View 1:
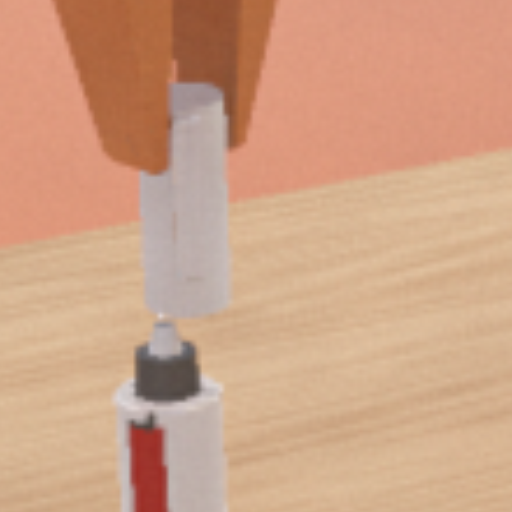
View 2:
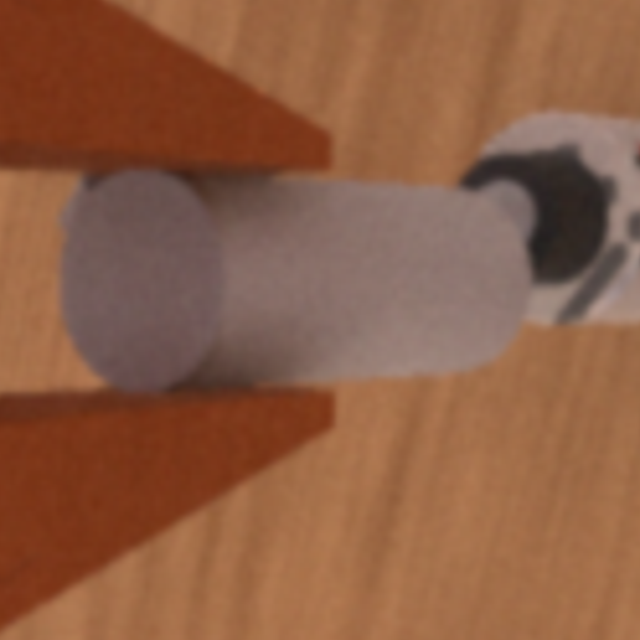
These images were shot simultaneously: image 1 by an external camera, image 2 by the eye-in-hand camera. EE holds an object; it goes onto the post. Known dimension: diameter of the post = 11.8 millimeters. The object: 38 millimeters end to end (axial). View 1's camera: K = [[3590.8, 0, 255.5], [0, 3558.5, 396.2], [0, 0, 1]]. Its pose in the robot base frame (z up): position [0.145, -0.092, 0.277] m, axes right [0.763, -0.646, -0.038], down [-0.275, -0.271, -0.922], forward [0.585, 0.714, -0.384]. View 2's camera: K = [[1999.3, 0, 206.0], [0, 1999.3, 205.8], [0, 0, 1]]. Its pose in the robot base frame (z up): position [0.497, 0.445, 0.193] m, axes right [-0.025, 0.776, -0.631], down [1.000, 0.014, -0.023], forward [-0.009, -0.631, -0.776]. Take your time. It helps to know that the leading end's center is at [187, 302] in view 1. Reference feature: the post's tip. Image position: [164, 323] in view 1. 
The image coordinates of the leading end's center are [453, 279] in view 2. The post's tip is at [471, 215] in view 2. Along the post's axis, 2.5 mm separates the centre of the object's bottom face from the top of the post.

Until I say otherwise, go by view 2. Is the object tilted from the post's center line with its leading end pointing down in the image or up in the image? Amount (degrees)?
0°
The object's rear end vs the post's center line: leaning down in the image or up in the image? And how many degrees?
0°
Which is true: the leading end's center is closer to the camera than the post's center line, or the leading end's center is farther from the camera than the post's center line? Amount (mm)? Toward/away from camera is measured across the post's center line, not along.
0 mm
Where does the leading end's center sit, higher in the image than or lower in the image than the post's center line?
lower
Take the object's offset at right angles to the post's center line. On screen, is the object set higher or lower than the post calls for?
lower
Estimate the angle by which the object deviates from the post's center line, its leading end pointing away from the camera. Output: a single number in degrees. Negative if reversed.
-1
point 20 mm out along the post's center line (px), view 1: [158, 214]
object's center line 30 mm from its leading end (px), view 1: [181, 138]
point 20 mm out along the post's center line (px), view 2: [328, 210]
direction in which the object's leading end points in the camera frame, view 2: [0.64, 0.03, 0.76]
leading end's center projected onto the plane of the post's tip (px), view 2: [469, 279]
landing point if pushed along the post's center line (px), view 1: [188, 315]
